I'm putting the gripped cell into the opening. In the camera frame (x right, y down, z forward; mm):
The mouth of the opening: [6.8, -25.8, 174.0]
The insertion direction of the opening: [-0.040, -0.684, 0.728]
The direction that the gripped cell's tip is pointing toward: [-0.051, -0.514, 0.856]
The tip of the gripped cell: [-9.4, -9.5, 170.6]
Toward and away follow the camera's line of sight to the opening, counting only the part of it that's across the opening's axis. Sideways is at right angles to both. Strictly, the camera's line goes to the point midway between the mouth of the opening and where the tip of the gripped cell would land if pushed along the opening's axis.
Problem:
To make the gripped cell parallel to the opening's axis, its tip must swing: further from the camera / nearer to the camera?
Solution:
nearer
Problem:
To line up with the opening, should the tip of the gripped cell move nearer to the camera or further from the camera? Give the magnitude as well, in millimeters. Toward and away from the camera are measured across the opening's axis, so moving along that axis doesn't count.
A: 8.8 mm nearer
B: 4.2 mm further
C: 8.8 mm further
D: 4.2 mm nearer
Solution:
A
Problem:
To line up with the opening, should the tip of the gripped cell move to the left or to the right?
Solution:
right
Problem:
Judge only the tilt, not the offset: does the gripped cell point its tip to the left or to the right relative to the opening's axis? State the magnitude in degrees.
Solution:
left, 1.2°
